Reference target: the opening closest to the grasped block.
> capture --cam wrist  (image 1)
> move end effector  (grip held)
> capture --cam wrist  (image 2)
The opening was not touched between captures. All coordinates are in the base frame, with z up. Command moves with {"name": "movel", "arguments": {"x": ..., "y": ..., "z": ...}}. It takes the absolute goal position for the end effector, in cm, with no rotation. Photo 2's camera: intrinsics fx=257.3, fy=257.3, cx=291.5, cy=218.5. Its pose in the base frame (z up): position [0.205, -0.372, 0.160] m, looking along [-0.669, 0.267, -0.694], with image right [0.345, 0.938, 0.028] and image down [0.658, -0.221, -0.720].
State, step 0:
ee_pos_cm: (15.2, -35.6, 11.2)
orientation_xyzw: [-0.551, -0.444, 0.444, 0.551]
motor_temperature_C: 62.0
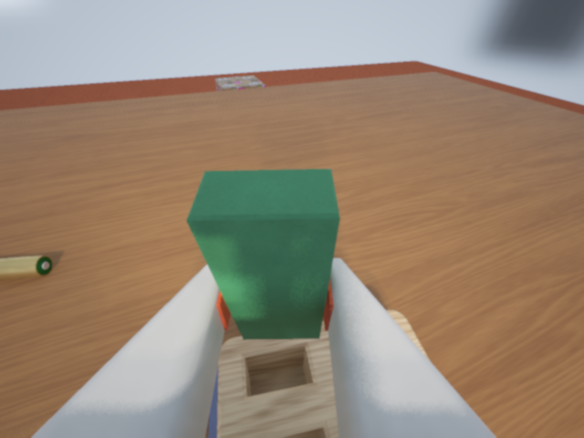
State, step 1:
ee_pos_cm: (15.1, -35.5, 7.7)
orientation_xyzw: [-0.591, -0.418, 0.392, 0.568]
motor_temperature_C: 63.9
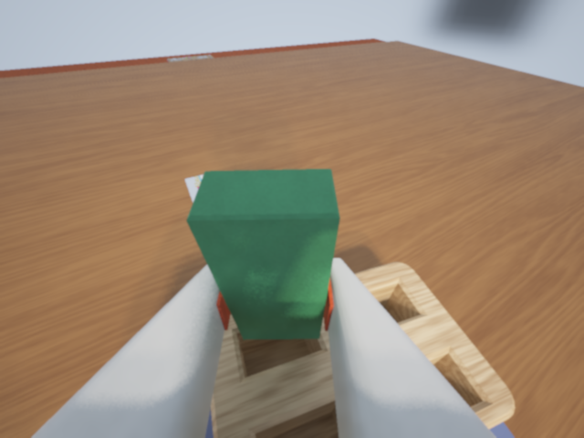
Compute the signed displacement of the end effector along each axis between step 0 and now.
(-0.1, 0.1, -3.5)
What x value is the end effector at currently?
15.1 cm
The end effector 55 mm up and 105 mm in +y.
{"name": "movel", "arguments": {"x": 15.1, "y": -25.0, "z": 13.2}}
